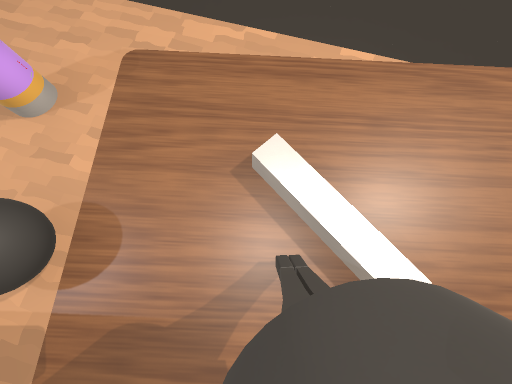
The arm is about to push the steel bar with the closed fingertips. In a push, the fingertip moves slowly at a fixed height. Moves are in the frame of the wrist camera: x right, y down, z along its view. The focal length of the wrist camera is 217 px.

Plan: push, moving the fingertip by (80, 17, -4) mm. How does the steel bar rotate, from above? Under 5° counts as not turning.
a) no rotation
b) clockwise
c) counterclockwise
c
